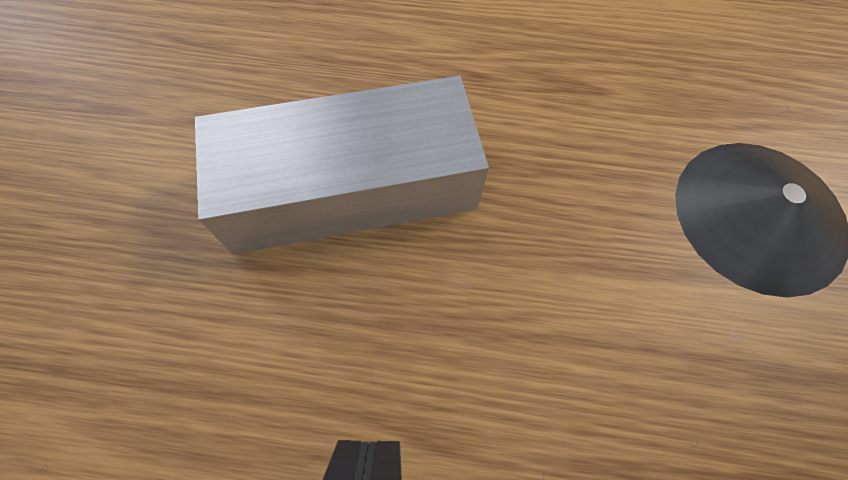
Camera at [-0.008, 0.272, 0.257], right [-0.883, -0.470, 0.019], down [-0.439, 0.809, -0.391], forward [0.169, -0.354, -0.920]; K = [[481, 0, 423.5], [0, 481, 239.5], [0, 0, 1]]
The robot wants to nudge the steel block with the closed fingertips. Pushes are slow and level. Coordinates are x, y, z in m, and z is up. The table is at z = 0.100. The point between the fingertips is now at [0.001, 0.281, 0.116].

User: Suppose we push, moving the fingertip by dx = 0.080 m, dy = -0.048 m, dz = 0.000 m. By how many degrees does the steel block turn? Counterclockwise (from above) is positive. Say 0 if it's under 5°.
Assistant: -21
